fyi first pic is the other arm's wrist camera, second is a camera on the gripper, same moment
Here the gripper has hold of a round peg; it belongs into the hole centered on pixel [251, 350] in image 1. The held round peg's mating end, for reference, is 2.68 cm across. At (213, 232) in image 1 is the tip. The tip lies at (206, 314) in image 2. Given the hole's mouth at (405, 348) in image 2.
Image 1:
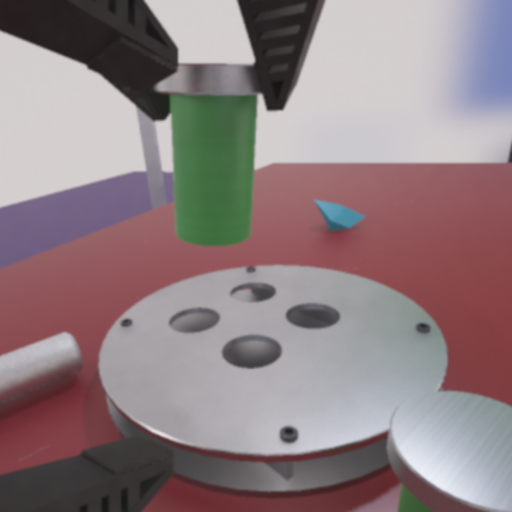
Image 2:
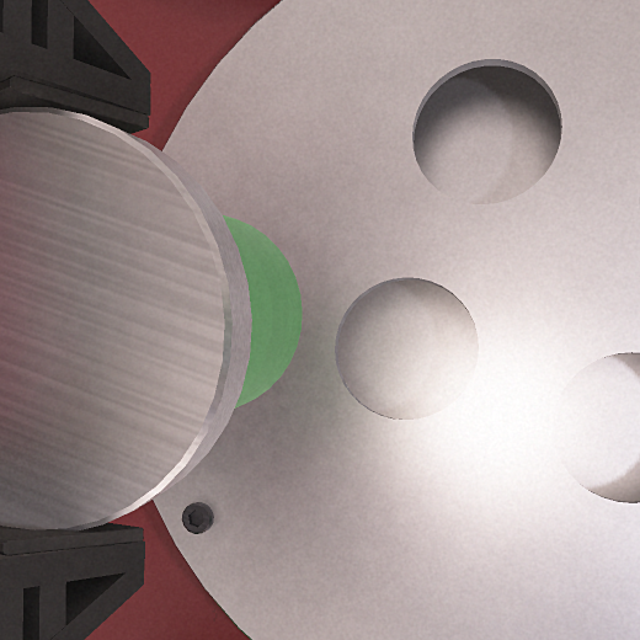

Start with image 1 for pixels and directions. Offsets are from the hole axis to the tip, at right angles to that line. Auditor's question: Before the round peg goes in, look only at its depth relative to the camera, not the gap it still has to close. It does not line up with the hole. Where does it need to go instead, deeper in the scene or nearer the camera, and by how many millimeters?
Deeper in the scene, 17.9 mm

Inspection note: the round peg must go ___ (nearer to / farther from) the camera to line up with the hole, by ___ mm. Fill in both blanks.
Farther from, 17.9 mm

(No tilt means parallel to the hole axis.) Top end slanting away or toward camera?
toward

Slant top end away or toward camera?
away

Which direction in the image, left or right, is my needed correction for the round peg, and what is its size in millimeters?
Right, 11.5 mm

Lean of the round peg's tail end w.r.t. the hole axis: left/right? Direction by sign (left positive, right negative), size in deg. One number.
-6

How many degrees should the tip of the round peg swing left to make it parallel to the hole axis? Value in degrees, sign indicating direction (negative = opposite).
-6
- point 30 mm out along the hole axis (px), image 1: (247, 292)
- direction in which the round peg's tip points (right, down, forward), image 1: [-0.01, 0.88, 0.48]
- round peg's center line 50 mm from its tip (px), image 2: (36, 325)
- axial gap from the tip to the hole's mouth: 6.33 cm
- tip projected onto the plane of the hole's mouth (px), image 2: (298, 344)
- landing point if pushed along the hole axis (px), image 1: (227, 376)

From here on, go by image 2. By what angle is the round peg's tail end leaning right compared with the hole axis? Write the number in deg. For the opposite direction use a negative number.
0

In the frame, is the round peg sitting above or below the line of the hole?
Above
